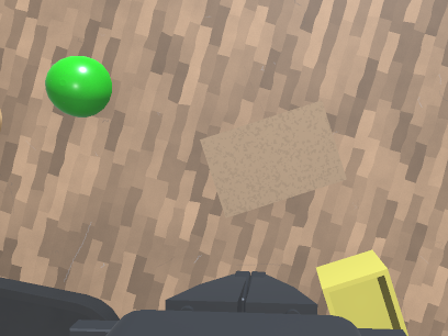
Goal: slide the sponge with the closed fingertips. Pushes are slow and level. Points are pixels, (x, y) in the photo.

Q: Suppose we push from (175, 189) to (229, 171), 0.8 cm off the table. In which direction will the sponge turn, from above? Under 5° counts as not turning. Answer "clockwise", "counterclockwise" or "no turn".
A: no turn

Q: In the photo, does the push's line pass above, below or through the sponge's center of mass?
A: Through it
